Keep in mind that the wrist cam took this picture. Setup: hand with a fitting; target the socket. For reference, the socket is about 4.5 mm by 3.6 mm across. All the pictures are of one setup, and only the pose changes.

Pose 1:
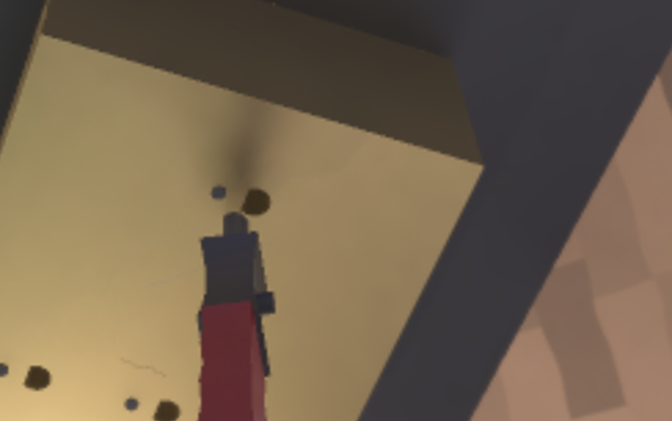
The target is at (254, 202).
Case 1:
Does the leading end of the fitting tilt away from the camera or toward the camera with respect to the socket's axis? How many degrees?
0 degrees
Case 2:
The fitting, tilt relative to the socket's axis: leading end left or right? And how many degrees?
0 degrees
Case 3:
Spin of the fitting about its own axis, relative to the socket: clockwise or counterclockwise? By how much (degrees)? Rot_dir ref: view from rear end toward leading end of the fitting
27 degrees counterclockwise
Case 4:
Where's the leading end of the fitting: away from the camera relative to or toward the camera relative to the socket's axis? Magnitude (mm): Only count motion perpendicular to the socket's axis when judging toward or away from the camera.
1.5 mm away
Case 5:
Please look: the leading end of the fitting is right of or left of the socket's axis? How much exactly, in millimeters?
2.7 mm left
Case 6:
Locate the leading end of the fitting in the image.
(234, 224)

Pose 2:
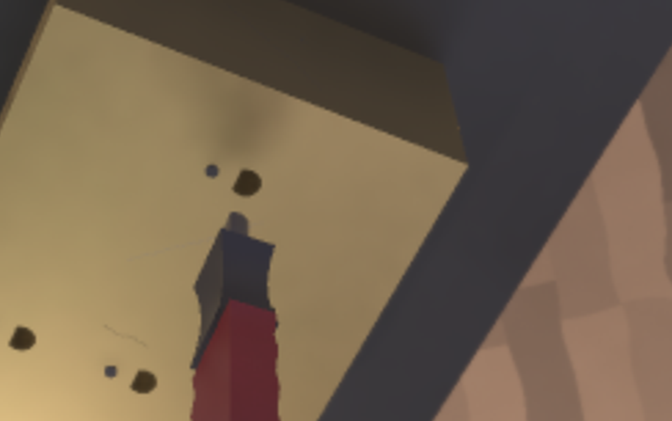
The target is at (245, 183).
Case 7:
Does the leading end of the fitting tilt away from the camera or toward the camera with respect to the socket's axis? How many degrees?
1 degree toward
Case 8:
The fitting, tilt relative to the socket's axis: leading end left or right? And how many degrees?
2 degrees left
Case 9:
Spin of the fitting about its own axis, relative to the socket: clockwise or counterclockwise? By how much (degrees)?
2 degrees counterclockwise
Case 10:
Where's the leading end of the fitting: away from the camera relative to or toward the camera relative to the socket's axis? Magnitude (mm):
0.2 mm toward
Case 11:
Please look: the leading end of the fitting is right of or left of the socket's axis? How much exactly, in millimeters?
1.3 mm left
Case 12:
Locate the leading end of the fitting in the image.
(234, 224)

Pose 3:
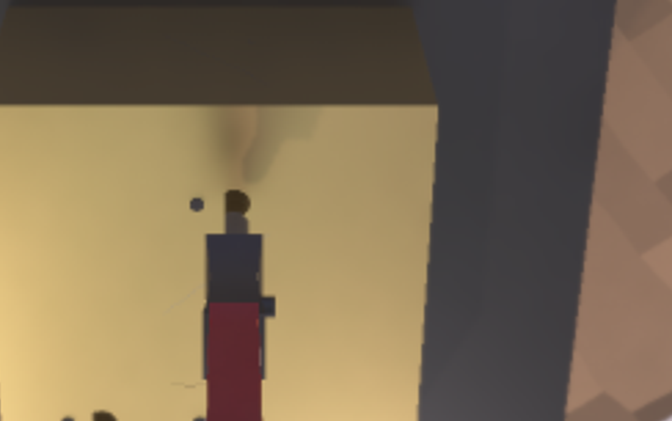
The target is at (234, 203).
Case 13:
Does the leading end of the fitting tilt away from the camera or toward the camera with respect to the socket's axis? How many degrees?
0 degrees
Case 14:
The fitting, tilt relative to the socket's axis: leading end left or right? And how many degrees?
0 degrees
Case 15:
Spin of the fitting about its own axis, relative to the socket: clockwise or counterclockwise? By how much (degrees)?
0 degrees
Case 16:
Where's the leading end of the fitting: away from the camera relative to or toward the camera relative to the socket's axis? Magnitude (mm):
0.0 mm
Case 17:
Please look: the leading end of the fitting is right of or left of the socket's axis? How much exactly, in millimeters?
0.0 mm
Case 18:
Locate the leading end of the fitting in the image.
(234, 224)

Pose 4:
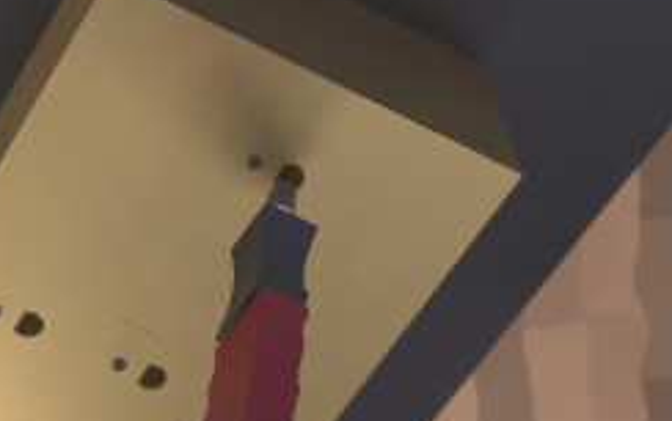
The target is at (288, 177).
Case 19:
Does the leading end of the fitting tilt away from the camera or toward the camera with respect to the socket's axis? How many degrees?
7 degrees toward
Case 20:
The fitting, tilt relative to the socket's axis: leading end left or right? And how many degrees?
8 degrees right
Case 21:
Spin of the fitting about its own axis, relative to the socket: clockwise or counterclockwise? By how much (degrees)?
2 degrees counterclockwise
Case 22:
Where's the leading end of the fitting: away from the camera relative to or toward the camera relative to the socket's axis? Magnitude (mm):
0.4 mm away
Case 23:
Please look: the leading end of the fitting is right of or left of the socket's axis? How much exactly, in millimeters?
1.0 mm left
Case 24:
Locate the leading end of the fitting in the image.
(281, 190)

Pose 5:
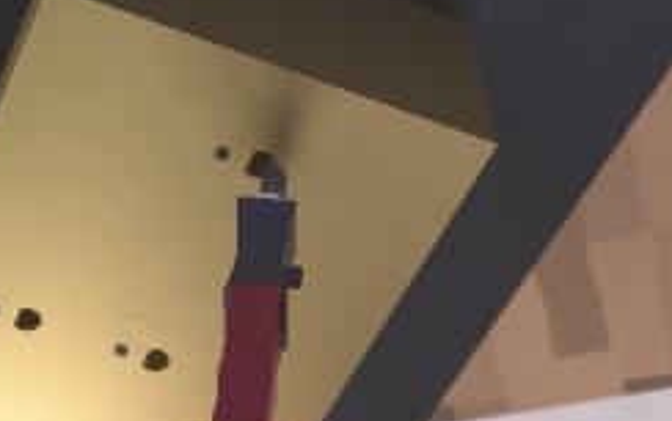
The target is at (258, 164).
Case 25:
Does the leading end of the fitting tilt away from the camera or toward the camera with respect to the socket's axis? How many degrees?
6 degrees toward
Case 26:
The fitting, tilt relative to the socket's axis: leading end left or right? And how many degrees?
4 degrees right
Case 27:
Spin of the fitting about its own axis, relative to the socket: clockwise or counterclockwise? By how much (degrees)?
22 degrees counterclockwise
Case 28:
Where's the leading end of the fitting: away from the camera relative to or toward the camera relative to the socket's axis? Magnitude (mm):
0.6 mm away
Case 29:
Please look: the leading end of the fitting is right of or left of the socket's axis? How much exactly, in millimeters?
1.8 mm right
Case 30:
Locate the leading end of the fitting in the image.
(272, 176)

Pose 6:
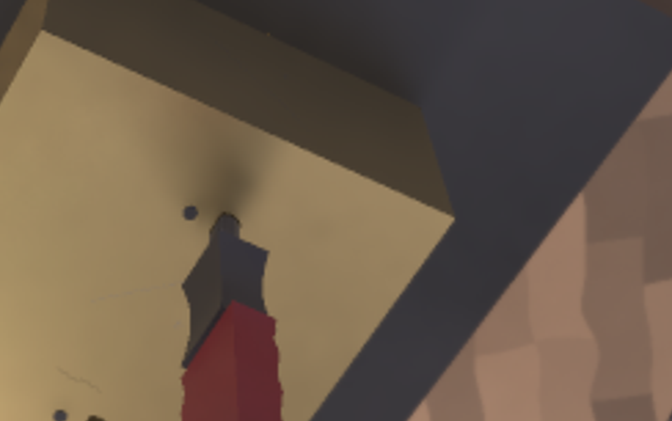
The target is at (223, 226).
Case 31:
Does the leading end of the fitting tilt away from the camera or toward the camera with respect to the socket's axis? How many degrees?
0 degrees
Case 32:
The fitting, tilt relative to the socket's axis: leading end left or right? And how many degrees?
0 degrees
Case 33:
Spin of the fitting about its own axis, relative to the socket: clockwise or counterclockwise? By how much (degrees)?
0 degrees
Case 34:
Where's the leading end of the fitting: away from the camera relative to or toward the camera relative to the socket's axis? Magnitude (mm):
0.0 mm
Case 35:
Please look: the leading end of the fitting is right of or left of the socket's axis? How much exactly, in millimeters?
0.0 mm
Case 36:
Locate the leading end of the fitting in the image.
(223, 227)

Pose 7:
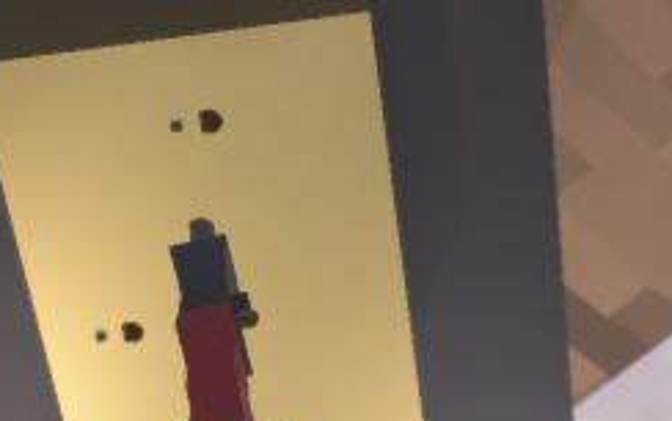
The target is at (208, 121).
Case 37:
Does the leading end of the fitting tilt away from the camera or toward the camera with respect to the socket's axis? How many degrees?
1 degree away
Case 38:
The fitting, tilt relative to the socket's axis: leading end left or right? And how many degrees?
6 degrees left
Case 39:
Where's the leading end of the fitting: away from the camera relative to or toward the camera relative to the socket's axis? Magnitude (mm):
2.8 mm toward
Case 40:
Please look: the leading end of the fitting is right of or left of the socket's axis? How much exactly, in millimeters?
0.7 mm left
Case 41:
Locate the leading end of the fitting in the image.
(199, 230)

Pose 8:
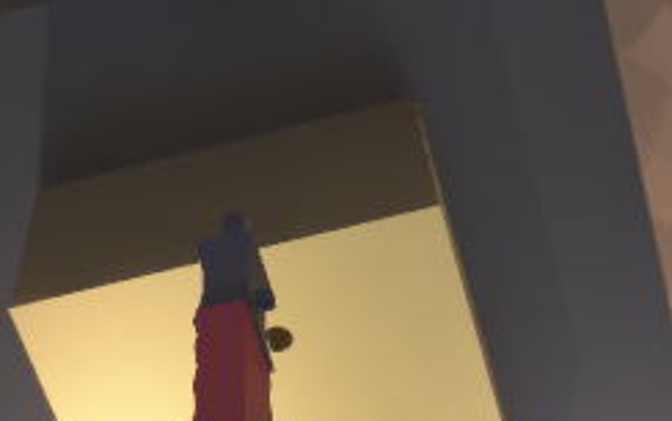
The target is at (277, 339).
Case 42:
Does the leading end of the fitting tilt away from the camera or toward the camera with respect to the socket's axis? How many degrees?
1 degree toward
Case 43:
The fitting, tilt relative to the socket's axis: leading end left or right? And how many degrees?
0 degrees
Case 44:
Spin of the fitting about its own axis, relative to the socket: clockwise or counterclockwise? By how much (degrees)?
1 degree clockwise
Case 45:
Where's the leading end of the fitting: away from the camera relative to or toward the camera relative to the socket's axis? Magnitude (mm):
20.4 mm toward
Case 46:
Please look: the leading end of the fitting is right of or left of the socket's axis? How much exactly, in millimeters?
5.6 mm left
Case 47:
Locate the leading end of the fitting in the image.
(234, 224)
